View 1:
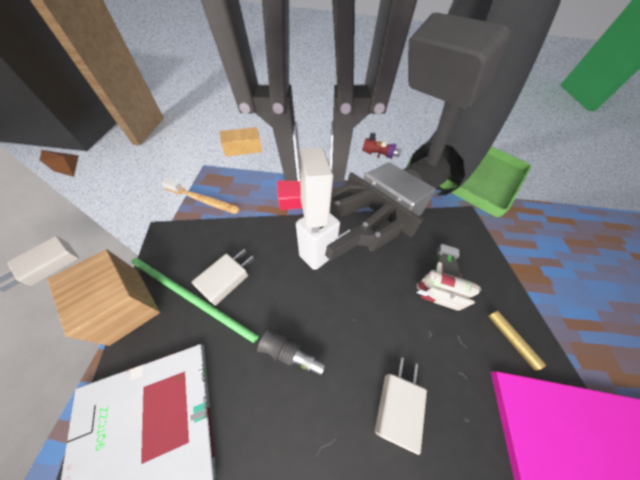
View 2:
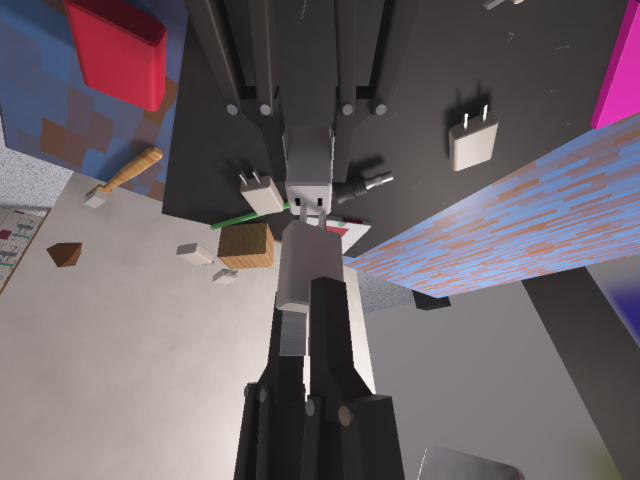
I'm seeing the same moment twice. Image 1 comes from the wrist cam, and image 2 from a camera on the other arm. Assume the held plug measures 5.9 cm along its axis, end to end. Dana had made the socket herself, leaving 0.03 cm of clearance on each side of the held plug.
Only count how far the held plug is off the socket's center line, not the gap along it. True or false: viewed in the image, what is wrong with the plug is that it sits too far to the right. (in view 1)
False

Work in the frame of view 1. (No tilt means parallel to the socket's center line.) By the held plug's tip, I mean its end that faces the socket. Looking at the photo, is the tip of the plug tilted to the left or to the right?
To the left.

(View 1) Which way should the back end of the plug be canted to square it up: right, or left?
It should be canted left.

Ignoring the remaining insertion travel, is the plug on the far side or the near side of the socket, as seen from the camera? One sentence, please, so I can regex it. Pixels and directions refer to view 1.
It is on the near side.

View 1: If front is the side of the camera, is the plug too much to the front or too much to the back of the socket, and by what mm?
Too much to the front, 6 mm.

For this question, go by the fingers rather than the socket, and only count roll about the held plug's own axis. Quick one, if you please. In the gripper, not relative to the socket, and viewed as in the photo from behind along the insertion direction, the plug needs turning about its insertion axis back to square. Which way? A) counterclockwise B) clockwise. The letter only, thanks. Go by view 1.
B

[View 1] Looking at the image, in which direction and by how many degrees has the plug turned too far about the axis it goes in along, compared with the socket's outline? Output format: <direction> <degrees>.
clockwise 30.7
